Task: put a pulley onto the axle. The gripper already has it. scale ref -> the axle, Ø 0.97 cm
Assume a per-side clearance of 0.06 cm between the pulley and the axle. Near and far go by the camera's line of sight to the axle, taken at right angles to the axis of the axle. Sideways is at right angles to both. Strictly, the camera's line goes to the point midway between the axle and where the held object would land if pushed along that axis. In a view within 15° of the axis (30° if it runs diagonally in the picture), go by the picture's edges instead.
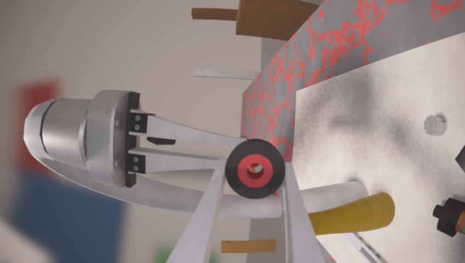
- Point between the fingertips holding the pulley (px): (255,165)
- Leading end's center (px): (255,165)
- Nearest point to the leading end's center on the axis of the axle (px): (255,163)
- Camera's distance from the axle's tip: 13.9 cm
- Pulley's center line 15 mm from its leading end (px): (255,171)
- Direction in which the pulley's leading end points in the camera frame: [0.11, -0.07, 0.99]
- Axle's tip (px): (254,161)
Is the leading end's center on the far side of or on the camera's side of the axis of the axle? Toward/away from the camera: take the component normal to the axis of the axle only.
Far side
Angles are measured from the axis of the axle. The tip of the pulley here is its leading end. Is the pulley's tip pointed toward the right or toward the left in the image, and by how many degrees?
Toward the right, 6°
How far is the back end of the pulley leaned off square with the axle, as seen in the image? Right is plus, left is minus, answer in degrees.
-6°
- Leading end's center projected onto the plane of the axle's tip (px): (254,163)
